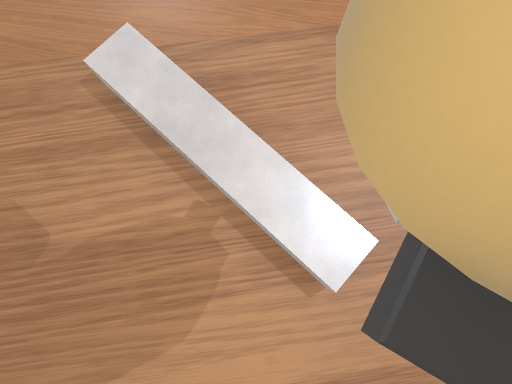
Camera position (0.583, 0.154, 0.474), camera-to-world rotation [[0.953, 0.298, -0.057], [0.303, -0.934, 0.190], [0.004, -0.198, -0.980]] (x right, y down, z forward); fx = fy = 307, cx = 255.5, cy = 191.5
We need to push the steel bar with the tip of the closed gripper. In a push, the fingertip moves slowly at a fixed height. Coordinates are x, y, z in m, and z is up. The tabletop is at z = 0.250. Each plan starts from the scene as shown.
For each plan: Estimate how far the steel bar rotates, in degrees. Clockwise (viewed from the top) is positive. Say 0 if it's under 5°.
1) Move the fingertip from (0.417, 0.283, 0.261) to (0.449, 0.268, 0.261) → 0
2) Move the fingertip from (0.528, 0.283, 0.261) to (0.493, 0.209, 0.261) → -28
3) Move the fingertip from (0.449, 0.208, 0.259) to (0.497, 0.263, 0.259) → 26
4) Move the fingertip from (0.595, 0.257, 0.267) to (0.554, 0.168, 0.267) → 32
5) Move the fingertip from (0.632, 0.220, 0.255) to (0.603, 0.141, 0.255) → 31
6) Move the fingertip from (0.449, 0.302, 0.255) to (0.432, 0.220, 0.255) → -29
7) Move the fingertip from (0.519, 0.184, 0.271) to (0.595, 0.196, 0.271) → -15
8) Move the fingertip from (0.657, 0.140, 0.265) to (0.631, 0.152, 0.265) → 0
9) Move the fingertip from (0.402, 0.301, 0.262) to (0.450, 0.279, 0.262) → 0
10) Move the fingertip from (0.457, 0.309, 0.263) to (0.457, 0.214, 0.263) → -29
